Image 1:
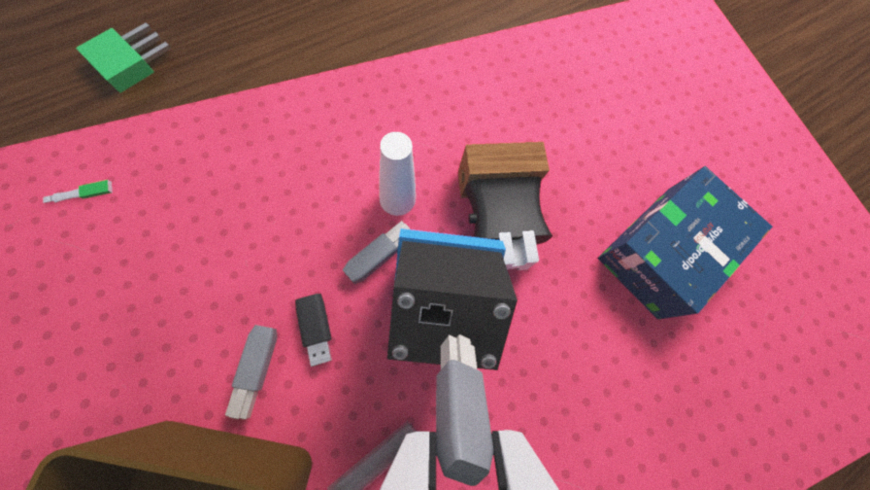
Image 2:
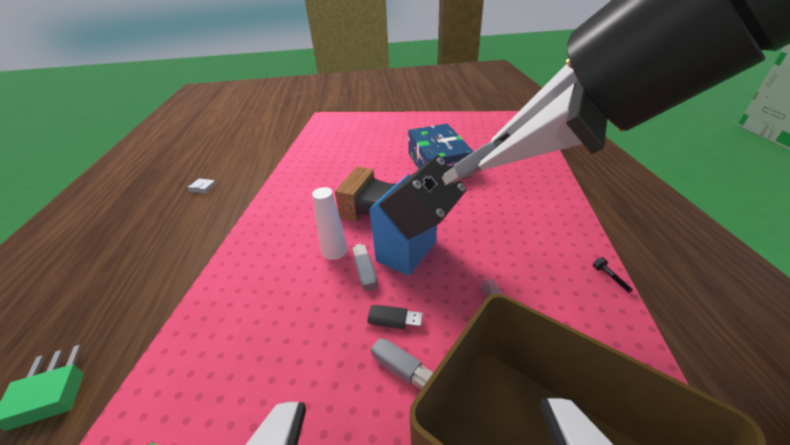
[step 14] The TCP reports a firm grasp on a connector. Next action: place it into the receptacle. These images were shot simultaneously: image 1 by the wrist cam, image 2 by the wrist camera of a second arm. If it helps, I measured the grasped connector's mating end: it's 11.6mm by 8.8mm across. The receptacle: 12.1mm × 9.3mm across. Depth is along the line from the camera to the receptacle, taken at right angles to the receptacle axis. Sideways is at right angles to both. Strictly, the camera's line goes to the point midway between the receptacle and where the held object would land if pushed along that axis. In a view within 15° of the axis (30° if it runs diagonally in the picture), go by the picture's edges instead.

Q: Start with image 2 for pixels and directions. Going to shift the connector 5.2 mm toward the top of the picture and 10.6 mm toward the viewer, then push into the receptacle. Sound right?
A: Not yet. Twist the connector 22 degrees anticlockwise, as seen from its back end. Then make that move, and slide it straight in.
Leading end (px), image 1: [457, 345]
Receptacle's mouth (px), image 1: [435, 316]
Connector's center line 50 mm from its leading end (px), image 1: [466, 471]
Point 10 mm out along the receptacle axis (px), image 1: [435, 332]
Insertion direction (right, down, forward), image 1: [0.00, -0.45, 0.89]
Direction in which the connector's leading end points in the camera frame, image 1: [0.00, -0.45, 0.89]
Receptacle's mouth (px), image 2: [429, 184]
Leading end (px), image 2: [448, 180]
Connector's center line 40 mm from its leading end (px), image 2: [487, 154]
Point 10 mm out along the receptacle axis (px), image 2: [438, 178]
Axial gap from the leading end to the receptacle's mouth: 8.5 mm
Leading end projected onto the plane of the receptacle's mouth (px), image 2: [441, 184]
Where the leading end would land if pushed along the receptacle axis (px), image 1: [456, 331]

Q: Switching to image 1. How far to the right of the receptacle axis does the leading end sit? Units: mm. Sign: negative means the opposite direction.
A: 8.4

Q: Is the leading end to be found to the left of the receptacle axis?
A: No

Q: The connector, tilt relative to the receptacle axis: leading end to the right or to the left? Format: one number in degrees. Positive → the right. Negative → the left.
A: 0
